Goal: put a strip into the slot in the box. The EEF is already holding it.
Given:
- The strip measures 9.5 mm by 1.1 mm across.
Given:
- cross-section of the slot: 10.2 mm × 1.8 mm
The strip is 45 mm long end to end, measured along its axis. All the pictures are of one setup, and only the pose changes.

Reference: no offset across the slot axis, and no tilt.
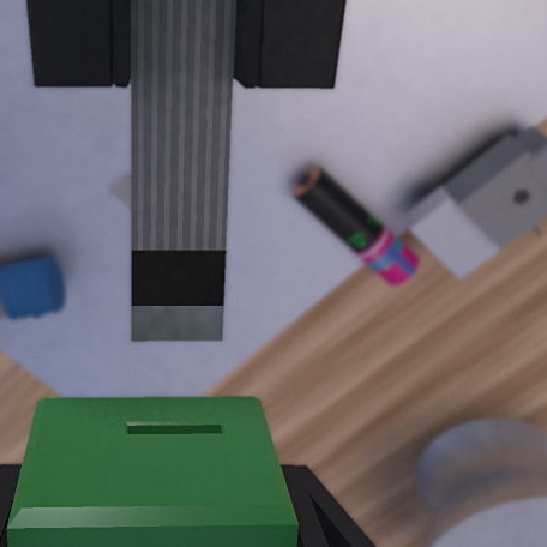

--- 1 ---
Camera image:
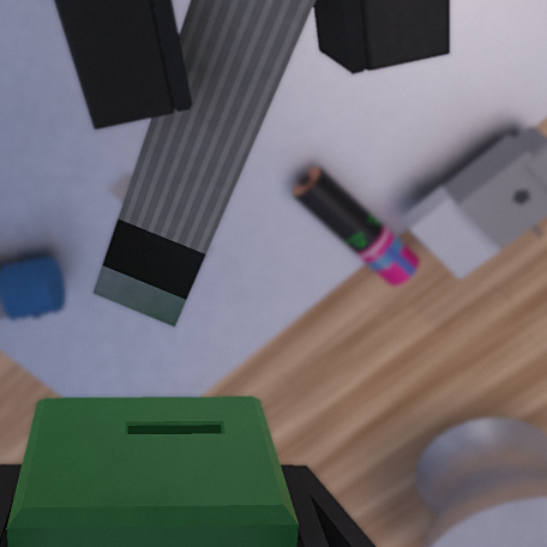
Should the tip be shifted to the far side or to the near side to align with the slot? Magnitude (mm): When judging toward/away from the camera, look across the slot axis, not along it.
Near side, 2.9 mm

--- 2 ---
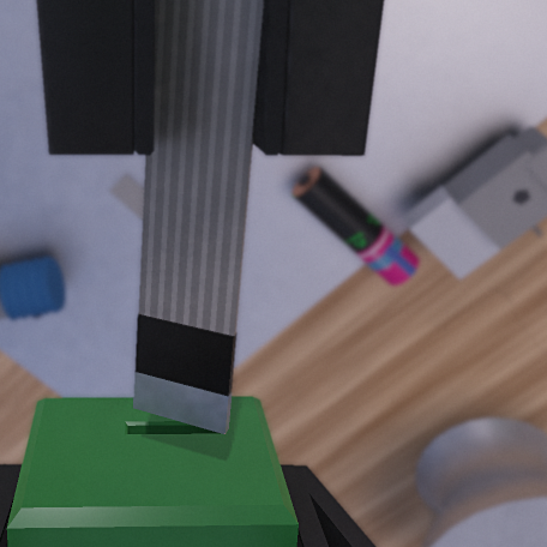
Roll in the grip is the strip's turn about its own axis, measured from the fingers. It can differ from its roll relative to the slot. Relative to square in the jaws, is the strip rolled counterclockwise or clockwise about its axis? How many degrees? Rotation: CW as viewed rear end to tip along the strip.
Clockwise, 25°
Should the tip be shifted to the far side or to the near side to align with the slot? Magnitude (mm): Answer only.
Far side, 7.3 mm

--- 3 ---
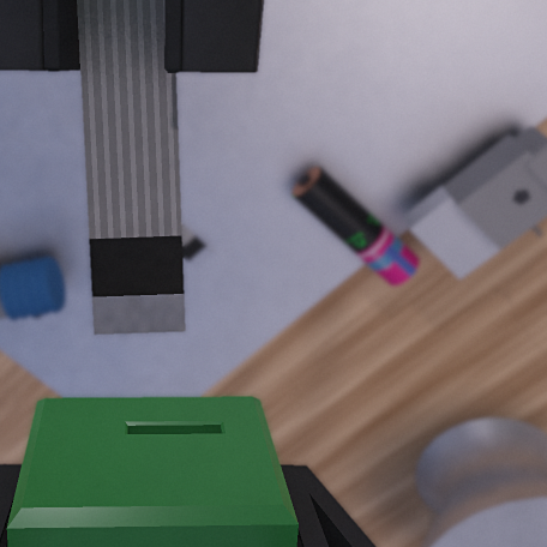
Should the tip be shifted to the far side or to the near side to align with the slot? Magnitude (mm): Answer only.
0.0 mm

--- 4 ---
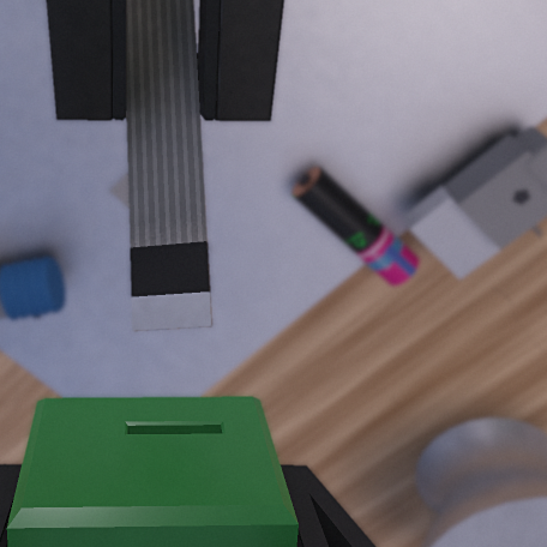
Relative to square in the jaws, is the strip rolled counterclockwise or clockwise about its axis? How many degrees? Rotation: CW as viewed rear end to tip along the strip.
Clockwise, 16°
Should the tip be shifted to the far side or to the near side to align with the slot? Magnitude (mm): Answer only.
Near side, 8.9 mm

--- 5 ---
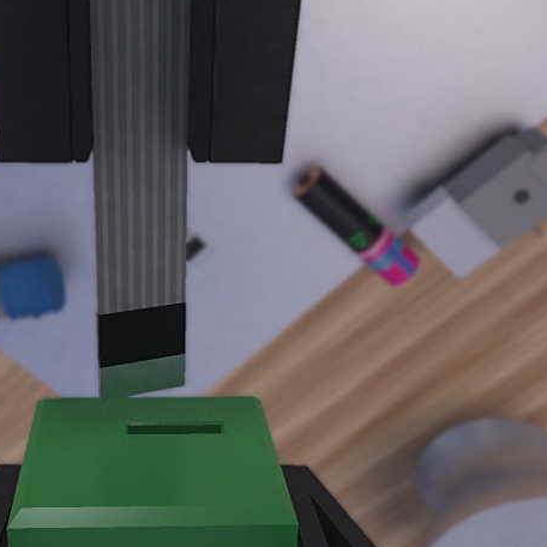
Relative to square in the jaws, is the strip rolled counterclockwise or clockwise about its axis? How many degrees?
Counterclockwise, 17°
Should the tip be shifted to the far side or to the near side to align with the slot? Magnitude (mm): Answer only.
Near side, 1.0 mm

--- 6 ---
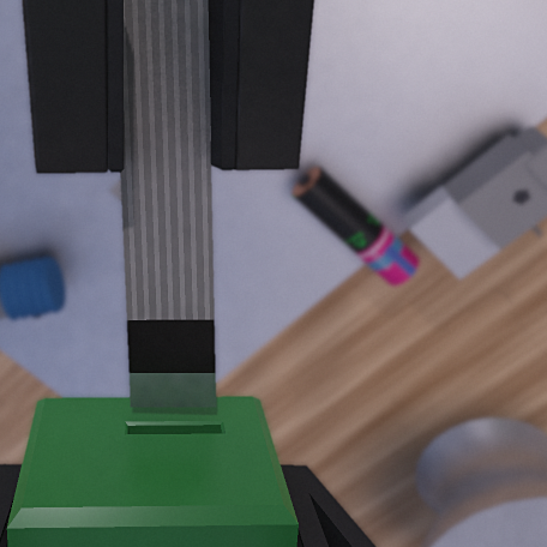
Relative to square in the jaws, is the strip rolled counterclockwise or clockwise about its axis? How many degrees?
Clockwise, 15°
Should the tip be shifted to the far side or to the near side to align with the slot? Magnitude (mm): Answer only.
Near side, 2.1 mm

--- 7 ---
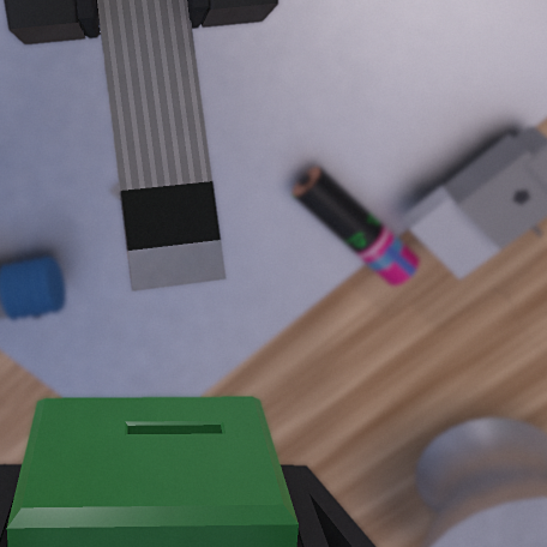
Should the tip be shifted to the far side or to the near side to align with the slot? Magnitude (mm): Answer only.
Far side, 1.4 mm
